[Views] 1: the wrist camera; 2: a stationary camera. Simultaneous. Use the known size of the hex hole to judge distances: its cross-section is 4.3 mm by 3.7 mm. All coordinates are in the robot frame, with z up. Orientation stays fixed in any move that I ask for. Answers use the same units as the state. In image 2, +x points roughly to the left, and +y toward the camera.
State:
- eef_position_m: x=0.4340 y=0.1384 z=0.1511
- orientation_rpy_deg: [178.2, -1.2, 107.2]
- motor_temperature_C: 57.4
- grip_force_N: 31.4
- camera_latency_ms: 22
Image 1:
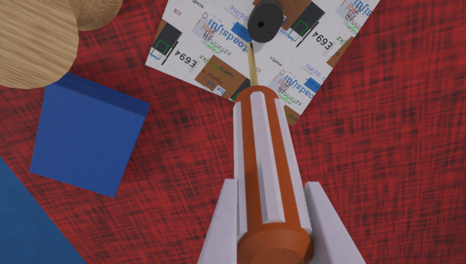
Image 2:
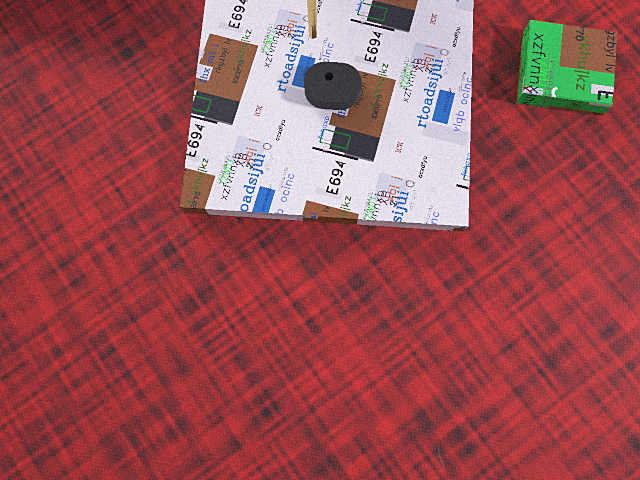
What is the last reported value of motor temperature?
57.4 C

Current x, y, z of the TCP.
x=0.4340 y=0.1384 z=0.1511

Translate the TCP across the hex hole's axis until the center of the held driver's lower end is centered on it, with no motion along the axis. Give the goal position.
x=0.4278 y=0.1447 z=0.1511

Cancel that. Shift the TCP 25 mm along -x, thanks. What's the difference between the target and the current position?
x=-0.0250 y=0.0000 z=0.0000
